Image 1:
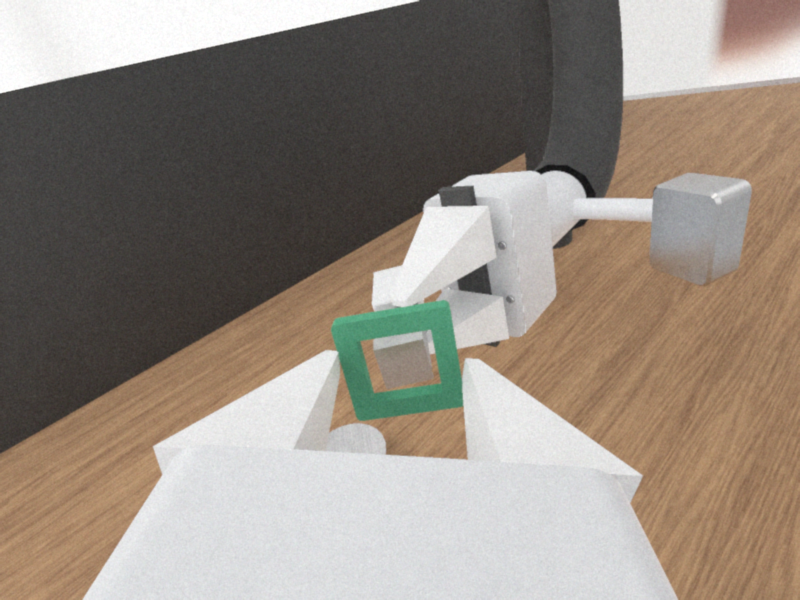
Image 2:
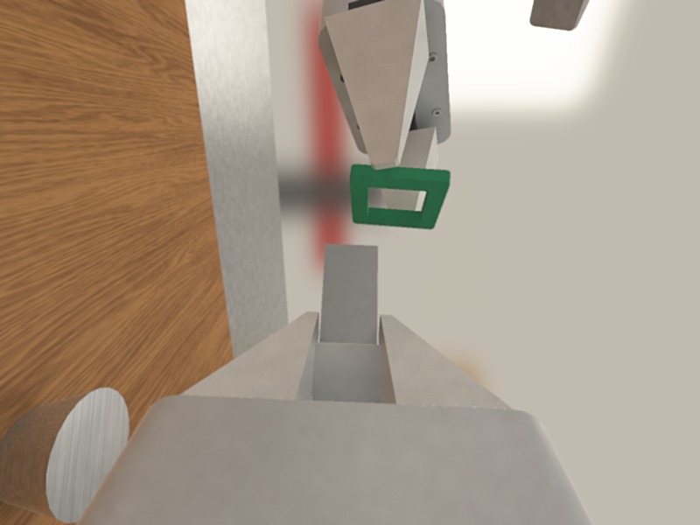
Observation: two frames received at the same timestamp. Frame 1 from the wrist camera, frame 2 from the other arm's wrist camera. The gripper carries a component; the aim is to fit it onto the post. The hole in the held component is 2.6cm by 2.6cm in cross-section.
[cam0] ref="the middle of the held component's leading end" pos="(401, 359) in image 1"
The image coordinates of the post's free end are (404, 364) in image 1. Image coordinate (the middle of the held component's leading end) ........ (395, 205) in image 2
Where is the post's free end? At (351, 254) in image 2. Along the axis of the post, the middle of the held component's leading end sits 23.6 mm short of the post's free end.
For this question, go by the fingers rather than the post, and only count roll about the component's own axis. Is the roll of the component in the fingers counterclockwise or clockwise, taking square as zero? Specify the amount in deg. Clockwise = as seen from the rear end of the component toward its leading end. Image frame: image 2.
14 degrees counterclockwise
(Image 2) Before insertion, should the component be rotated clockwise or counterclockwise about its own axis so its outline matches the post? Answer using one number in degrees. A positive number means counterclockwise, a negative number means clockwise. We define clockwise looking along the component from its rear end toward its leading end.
3
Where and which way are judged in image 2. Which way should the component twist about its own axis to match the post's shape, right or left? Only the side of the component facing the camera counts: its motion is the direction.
Right
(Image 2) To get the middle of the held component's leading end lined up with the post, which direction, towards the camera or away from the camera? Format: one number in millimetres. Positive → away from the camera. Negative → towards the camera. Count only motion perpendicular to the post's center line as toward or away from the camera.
1
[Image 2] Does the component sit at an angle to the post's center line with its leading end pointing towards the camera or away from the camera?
Towards
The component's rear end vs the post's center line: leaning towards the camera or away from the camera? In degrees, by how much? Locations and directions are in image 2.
3 degrees away
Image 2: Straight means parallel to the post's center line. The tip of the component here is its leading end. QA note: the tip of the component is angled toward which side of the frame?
Left
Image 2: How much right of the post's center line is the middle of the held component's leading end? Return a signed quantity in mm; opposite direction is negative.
20
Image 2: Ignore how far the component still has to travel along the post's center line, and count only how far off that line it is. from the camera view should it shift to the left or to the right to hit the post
to the left
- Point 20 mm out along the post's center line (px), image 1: (406, 394)
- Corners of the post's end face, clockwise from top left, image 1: (373, 350), (422, 338), (433, 378), (386, 389)
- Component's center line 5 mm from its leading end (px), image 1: (400, 366)
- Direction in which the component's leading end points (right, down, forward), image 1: [0.03, -0.40, 0.92]
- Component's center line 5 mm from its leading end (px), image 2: (396, 196)
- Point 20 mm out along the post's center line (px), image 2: (352, 213)
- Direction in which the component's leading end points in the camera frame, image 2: [-0.11, 0.92, -0.38]
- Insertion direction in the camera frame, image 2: [-0.03, 0.94, -0.34]
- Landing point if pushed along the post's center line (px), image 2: (396, 253)
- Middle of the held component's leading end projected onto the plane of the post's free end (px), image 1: (399, 326)
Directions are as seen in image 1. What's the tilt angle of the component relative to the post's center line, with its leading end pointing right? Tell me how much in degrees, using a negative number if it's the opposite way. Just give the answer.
3
